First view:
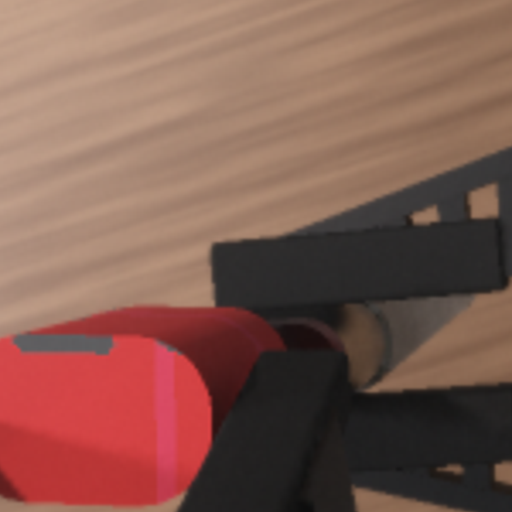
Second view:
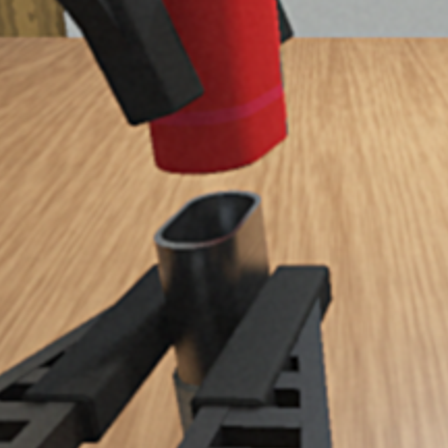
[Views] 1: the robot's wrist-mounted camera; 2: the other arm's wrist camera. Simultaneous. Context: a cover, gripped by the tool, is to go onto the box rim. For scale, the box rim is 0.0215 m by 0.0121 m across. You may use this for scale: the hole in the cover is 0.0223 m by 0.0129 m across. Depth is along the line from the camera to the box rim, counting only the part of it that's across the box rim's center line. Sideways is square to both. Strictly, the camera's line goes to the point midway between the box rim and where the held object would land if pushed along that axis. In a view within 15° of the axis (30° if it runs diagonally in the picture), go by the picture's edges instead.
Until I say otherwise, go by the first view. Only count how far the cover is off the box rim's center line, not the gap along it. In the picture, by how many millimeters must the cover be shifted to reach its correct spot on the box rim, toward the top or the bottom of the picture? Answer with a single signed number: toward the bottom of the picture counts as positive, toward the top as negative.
+3.5 mm

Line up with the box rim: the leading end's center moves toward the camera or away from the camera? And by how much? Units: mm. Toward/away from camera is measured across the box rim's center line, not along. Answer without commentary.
5.1 mm toward

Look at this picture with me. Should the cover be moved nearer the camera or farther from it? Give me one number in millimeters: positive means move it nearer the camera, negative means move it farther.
+5.1 mm

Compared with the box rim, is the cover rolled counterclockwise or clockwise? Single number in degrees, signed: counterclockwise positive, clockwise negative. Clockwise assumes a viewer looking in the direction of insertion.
-5.1
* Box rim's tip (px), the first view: (259, 372)
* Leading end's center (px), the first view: (183, 375)
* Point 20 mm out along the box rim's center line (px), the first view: (203, 402)
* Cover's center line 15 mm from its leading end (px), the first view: (128, 399)
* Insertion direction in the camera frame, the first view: [0.12, -0.03, 0.99]
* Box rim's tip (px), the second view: (210, 216)
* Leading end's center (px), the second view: (225, 149)
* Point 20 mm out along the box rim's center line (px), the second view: (190, 86)
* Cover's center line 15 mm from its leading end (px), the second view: (212, 51)
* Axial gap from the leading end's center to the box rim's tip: 8.6 mm
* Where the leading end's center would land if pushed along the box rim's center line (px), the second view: (232, 201)
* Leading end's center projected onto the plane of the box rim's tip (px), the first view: (208, 364)

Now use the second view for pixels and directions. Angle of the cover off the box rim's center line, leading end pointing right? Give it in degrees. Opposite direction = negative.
-0.5
